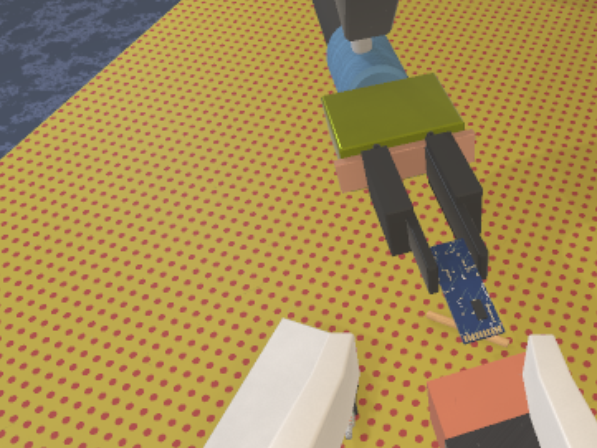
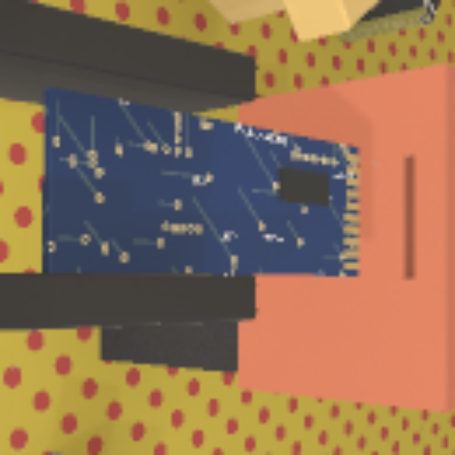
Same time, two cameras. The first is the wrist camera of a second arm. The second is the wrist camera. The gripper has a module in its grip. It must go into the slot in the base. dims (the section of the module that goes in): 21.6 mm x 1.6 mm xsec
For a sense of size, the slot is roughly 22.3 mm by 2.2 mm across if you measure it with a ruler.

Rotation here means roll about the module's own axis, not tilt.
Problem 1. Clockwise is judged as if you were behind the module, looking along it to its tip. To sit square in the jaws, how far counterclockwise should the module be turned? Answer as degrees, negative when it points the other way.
0
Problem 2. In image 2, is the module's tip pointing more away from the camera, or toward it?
Away
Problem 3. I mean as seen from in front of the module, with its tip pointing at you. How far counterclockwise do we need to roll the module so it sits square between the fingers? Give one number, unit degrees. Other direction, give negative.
0
